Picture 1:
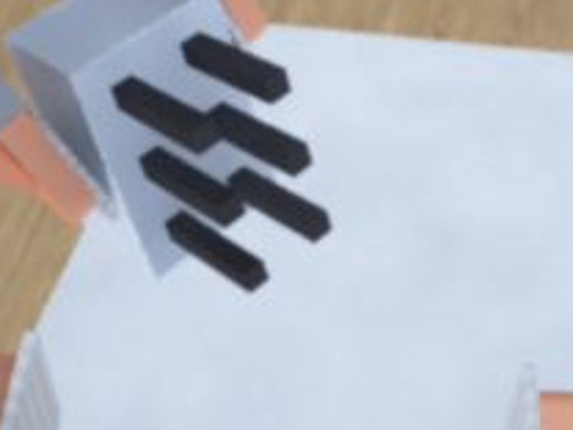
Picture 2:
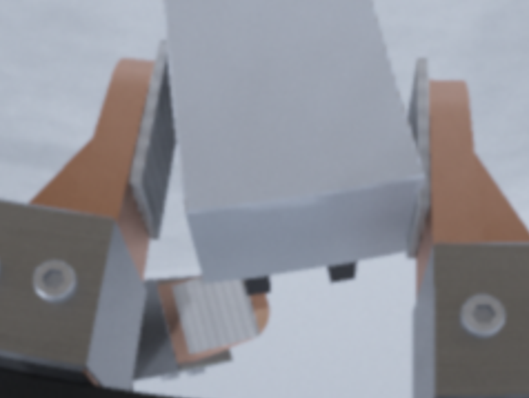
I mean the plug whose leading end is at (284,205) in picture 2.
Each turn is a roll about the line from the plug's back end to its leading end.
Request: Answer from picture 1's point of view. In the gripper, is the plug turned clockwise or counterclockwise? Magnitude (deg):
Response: 14 degrees clockwise
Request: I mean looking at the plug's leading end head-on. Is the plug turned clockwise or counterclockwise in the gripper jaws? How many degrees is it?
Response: 14 degrees clockwise
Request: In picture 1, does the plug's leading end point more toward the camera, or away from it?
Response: Toward
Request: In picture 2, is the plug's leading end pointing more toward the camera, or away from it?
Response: Away
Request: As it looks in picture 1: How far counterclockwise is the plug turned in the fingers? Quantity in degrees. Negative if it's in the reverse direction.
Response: -14
